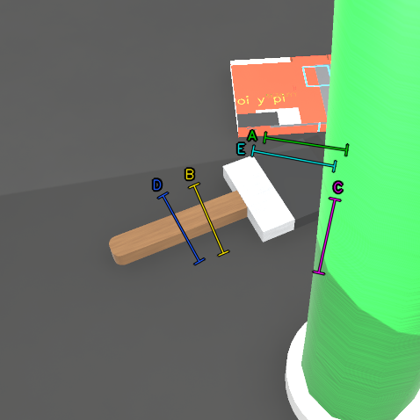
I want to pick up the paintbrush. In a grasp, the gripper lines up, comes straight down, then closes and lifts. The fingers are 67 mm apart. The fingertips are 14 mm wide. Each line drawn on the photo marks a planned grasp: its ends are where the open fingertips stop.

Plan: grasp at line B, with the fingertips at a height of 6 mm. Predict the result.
It's held firmly, and lifts cleanly.
